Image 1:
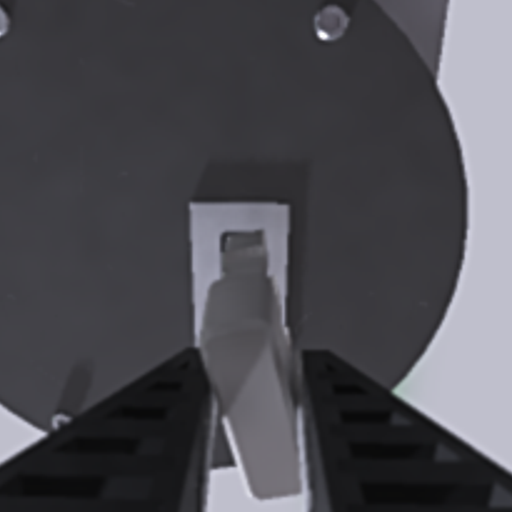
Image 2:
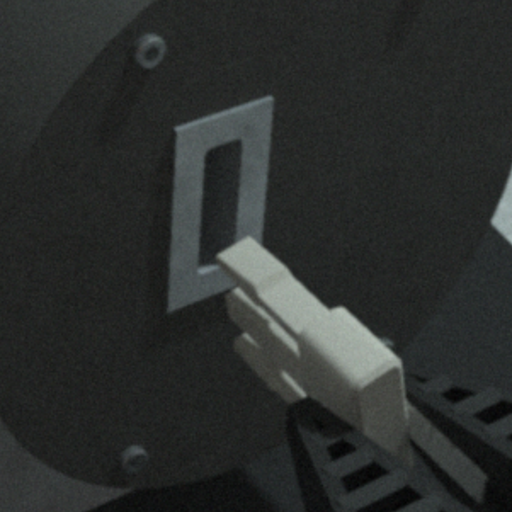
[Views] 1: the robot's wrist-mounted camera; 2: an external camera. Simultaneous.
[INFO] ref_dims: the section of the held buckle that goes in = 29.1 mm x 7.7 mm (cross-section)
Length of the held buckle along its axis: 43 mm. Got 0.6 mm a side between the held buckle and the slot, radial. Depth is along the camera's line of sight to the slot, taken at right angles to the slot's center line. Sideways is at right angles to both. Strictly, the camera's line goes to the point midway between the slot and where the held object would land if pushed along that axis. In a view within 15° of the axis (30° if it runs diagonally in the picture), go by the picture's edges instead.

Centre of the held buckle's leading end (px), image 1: (260, 289)
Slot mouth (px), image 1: (239, 290)
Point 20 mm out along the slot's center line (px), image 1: (236, 334)
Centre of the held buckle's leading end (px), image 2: (242, 294)
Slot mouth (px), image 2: (219, 207)
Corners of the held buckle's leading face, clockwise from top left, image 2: (215, 256), (249, 235), (267, 330), (235, 350)
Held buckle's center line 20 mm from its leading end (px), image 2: (306, 356)
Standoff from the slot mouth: 15 mm
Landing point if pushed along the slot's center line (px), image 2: (196, 249)
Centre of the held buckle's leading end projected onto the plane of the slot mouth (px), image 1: (260, 259)
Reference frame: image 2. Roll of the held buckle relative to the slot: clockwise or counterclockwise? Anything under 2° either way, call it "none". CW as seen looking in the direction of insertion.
Counterclockwise
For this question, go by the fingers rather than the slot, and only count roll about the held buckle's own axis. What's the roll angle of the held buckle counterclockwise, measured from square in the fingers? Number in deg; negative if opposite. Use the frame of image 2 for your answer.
13.6
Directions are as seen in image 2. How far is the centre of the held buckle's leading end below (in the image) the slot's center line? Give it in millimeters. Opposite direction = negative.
9
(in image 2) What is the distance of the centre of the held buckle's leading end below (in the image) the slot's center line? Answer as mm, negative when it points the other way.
9
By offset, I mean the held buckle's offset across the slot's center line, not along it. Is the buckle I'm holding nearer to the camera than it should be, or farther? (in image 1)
It's nearer than it should be.
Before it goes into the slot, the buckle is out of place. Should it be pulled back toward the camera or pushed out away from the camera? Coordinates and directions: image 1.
Pushed out
